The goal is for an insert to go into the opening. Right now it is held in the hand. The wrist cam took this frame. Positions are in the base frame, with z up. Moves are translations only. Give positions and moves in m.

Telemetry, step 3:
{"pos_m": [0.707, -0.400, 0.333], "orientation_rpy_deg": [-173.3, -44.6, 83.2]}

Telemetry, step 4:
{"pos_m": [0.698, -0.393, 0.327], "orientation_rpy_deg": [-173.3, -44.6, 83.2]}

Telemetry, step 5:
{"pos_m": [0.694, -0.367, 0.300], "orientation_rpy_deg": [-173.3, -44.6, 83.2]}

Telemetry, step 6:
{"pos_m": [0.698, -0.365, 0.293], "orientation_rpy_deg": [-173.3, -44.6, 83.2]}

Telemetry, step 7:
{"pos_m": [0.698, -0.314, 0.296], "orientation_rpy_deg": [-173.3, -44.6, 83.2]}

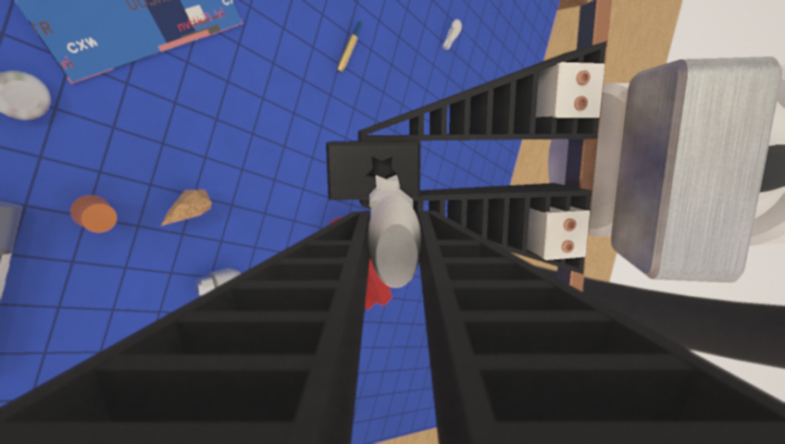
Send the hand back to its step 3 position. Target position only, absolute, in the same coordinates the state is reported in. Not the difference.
[0.707, -0.400, 0.333]

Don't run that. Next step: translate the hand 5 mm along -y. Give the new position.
[0.698, -0.319, 0.296]

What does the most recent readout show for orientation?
[-173.3, -44.6, 83.2]
